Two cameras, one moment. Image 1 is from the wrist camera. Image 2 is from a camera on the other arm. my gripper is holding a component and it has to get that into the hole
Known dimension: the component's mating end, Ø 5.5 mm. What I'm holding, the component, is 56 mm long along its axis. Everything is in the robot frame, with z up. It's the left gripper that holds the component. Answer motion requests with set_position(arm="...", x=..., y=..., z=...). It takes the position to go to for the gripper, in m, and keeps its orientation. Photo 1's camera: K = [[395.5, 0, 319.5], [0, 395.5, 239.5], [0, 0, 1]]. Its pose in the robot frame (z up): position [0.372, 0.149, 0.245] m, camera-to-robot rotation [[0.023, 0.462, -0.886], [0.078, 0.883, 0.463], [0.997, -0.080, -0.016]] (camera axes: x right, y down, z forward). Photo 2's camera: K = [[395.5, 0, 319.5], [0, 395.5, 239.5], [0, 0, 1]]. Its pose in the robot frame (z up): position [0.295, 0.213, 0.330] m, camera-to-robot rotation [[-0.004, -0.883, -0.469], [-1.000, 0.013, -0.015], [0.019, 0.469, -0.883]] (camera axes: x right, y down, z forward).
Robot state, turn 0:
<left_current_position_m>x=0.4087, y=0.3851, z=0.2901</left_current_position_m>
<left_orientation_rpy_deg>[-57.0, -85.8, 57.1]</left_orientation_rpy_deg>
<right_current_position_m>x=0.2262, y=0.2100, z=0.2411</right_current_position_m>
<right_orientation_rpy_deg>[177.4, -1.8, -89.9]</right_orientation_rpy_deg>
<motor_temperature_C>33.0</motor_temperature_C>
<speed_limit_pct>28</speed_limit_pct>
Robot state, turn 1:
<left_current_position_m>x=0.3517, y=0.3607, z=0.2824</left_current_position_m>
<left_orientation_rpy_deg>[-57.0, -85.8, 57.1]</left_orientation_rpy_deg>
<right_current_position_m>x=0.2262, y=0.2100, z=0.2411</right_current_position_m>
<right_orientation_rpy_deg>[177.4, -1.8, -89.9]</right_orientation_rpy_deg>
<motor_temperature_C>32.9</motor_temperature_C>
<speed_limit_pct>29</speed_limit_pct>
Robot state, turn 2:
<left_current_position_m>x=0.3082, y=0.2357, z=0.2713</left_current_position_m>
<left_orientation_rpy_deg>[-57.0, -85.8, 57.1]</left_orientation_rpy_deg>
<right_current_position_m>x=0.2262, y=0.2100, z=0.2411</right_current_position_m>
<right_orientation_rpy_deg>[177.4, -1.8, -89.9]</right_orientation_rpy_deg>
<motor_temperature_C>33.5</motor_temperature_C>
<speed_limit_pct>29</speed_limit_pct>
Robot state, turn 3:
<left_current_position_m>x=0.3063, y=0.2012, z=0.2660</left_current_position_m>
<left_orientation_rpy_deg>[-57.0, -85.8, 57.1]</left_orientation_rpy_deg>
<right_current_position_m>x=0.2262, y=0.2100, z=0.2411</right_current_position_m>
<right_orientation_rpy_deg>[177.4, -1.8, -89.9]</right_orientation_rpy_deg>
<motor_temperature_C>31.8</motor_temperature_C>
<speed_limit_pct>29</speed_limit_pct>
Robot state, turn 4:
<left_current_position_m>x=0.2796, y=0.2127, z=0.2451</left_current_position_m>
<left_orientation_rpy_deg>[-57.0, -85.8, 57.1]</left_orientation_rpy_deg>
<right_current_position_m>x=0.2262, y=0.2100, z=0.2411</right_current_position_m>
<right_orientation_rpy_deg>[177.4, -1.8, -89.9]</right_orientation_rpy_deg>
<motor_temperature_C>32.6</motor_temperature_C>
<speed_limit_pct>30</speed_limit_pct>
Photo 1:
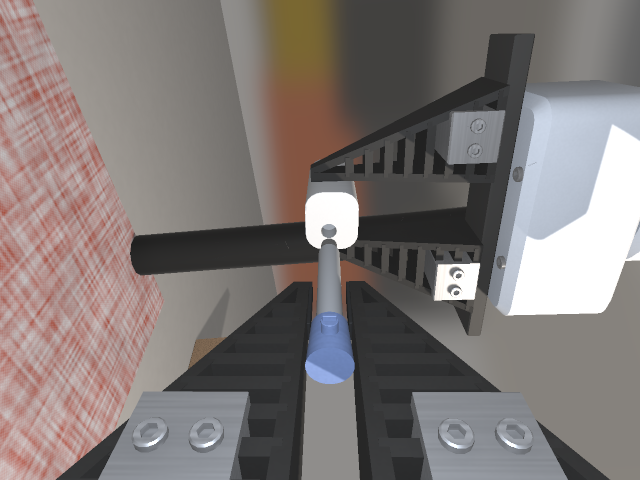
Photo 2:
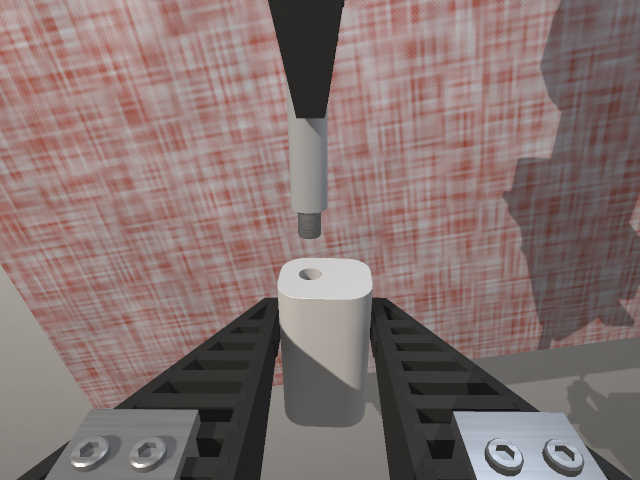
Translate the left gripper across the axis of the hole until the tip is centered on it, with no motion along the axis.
set_position(arm="left", x=0.2796, y=0.2127, z=0.2451)
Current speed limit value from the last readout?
30%
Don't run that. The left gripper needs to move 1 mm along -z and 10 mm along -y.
set_position(arm="left", x=0.2796, y=0.2027, z=0.2441)
